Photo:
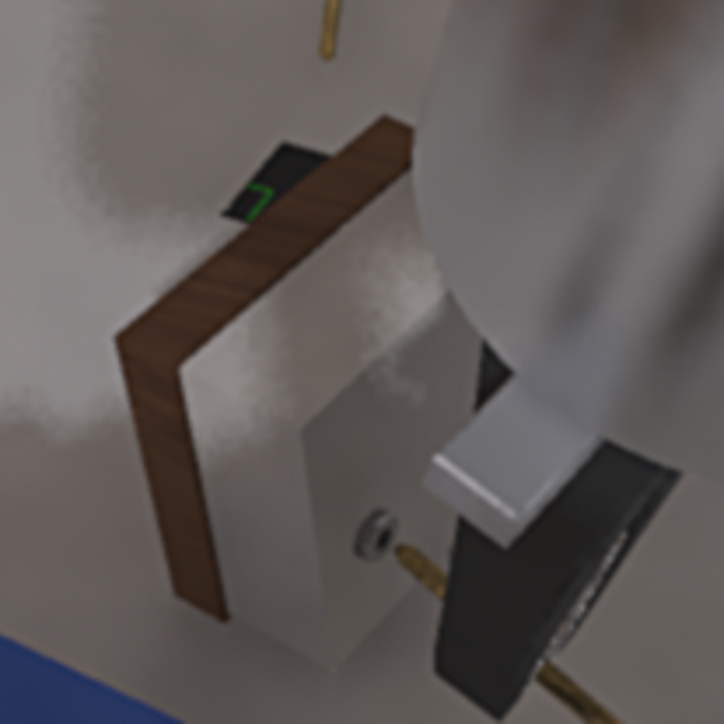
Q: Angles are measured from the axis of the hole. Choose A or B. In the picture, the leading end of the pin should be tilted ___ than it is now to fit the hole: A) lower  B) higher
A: A
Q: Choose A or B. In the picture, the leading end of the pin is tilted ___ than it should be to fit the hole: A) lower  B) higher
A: B
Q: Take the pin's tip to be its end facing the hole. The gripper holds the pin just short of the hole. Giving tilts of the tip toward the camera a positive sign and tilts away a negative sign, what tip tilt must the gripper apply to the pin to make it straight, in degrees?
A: +6.7°
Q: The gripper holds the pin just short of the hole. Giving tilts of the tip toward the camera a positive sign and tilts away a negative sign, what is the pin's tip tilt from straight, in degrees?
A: -6.7°
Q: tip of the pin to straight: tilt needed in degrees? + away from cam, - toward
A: -6.7°
